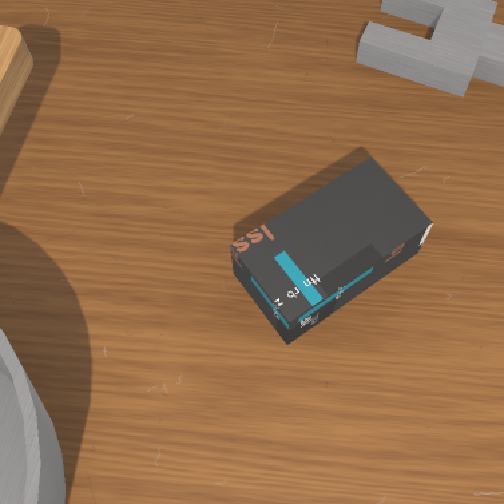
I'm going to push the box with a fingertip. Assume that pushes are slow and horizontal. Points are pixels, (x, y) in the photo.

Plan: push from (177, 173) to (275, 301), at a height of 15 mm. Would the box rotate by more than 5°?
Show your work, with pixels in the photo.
In the photo, it goes mostly down.
The center of mass is at (329, 249).
The push's line passes left of the center of mass.
Pushing down, left of the center of mass, turns it counterclockwise.
Answer: Yes.
